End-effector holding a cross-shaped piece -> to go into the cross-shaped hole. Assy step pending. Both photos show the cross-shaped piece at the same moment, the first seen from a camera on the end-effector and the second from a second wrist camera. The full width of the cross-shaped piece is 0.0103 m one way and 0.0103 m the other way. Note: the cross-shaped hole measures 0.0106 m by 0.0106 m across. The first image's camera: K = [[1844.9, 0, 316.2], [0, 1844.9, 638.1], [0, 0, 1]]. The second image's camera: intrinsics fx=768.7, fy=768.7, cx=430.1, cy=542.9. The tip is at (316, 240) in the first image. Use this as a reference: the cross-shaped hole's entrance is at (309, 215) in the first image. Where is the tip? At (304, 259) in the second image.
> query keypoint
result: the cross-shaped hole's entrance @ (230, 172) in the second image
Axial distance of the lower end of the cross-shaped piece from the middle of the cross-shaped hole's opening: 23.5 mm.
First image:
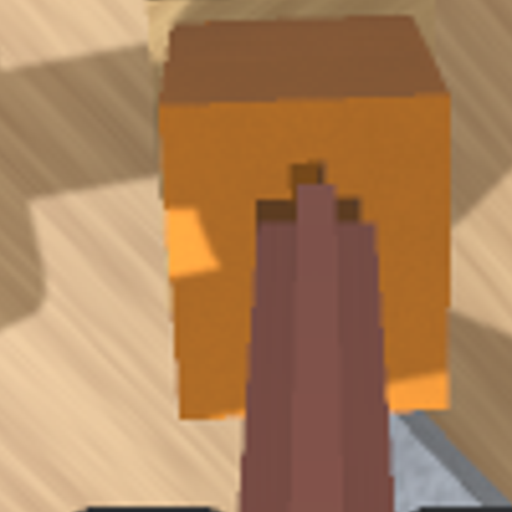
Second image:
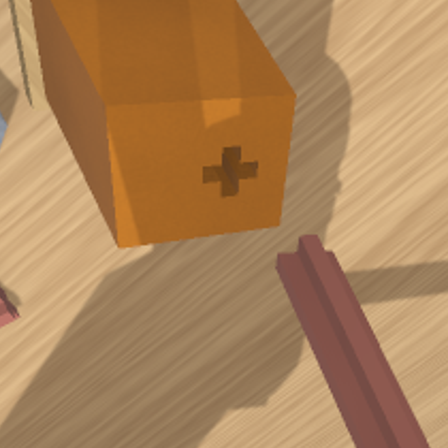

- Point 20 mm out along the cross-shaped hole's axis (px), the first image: (316, 275)
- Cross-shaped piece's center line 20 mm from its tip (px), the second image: (342, 341)
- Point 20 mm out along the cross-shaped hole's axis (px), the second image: (274, 248)
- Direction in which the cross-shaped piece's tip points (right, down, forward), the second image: [-0.39, -0.84, 0.39]
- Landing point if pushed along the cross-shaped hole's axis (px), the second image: (252, 169)
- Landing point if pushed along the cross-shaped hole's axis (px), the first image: (307, 173)
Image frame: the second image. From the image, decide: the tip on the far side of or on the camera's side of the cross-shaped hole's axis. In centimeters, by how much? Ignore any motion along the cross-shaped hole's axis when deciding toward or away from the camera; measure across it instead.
0.2 cm to the far side
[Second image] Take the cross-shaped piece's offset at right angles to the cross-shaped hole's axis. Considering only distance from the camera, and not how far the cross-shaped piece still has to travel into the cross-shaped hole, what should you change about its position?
Move it closer to the camera
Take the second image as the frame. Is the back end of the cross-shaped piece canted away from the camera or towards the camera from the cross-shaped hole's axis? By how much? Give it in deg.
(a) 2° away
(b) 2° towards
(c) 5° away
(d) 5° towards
d
